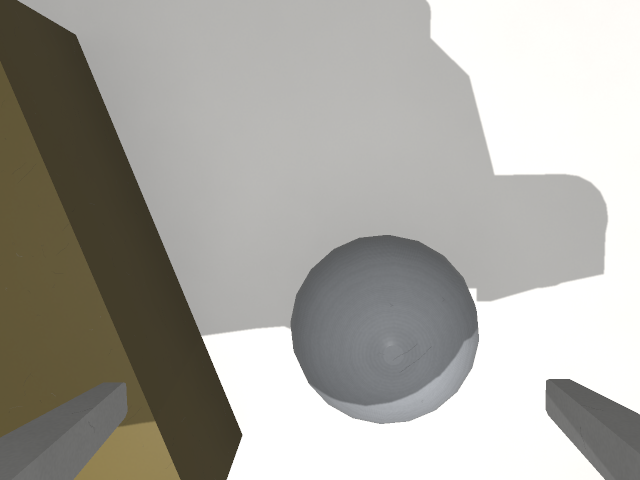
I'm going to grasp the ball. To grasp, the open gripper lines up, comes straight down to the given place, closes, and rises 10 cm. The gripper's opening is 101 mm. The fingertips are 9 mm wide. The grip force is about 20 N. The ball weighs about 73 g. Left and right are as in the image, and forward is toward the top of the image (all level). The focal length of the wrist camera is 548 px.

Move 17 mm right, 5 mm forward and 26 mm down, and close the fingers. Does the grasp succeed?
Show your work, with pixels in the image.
Open fingertips: (216, 346) and (570, 342)
Their height above the table: 58 mm
Way in: clear.
The fingers overlap it by 4 mm from their tips.
They meet a corner or a slope.
That's too steep for friction to hold.
Answer: No
